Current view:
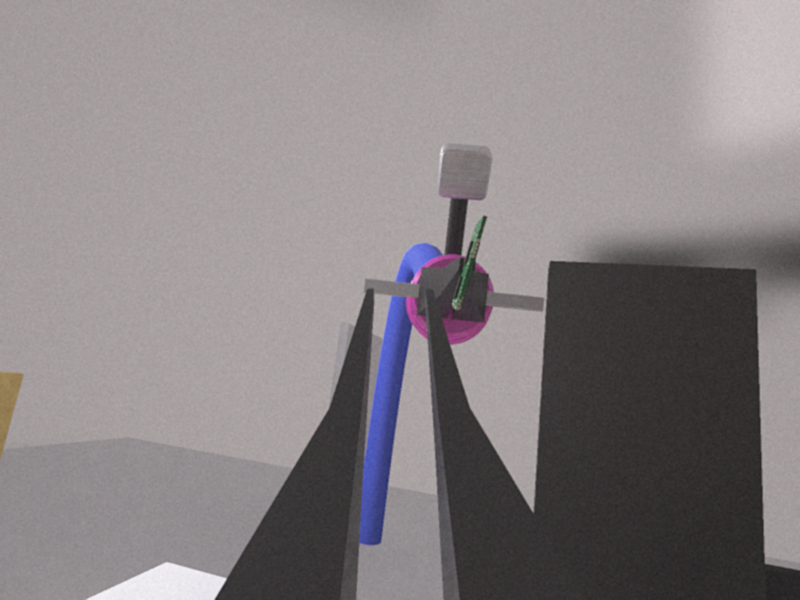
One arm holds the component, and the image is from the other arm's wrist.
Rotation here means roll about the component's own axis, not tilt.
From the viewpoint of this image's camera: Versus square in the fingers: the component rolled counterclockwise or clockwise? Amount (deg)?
10 deg clockwise
